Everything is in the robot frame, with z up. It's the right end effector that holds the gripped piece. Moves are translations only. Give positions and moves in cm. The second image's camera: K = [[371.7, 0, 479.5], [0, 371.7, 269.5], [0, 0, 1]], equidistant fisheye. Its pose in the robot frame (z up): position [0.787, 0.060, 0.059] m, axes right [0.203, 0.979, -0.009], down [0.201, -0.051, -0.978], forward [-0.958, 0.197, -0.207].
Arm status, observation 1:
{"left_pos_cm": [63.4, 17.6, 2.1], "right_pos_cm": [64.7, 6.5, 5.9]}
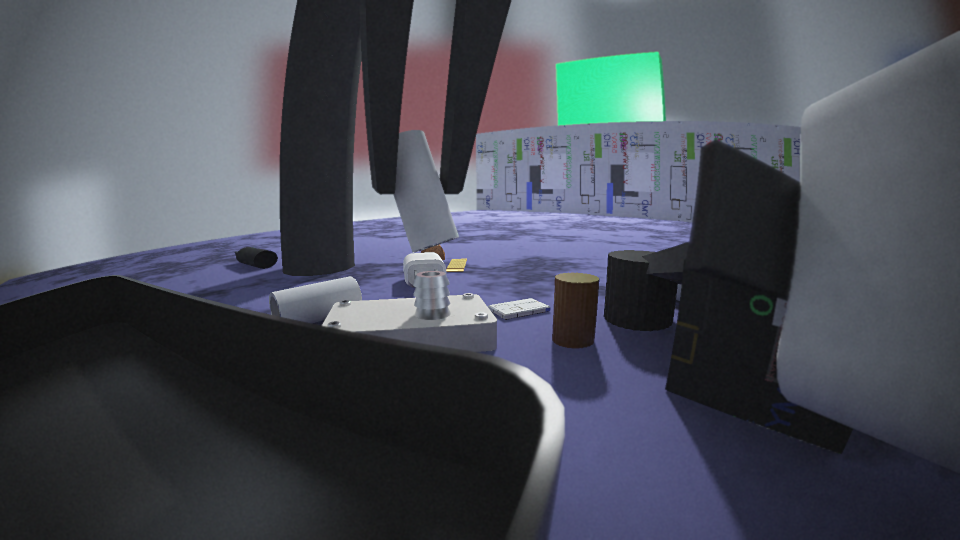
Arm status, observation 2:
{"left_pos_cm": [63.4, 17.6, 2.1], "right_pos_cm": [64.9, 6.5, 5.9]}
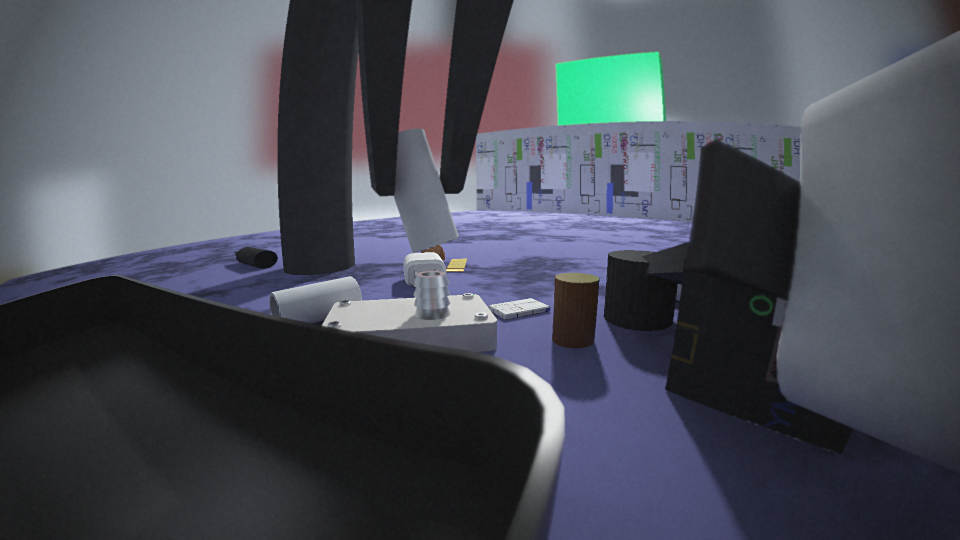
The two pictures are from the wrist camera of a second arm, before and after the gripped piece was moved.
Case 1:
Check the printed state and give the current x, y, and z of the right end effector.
[64.9, 6.5, 5.9]
